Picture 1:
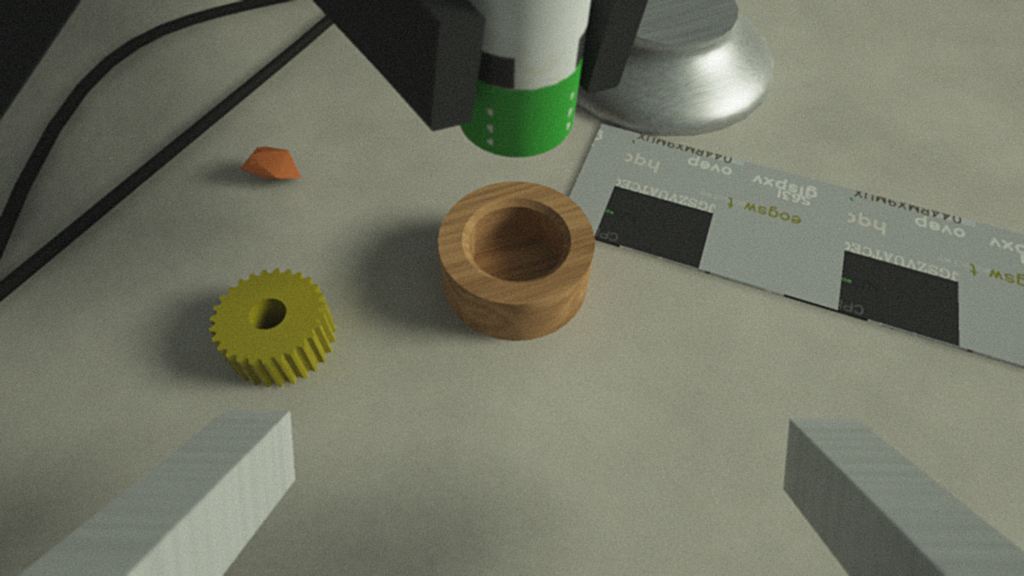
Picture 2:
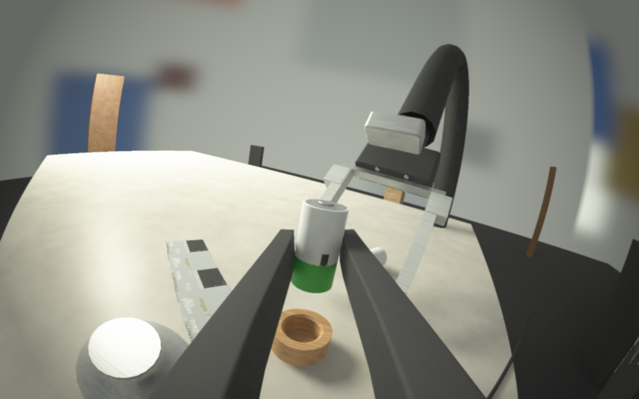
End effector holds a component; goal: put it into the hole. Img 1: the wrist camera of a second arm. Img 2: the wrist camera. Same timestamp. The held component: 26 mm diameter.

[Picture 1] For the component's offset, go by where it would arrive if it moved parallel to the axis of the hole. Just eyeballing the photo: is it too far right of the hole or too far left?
It's too far left.
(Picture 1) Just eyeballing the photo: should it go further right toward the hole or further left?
It should go further right.
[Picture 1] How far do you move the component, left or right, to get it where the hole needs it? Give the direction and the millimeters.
0.9 mm right
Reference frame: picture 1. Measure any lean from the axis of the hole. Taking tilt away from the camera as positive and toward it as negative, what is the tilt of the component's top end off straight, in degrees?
-2°
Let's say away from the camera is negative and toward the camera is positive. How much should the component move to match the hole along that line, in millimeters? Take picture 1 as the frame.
+1.4 mm
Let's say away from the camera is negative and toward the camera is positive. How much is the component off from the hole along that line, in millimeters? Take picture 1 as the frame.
-1.4 mm
